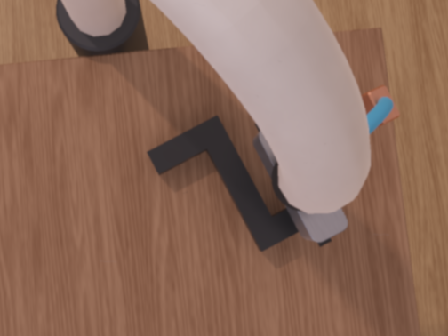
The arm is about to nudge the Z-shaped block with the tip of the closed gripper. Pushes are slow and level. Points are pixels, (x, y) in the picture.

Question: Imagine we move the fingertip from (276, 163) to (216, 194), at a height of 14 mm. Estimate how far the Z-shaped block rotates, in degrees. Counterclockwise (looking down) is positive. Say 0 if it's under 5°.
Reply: 0

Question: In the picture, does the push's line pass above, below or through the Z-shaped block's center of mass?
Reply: Through it

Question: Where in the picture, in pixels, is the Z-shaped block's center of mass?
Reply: (238, 183)

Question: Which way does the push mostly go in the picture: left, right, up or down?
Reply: left
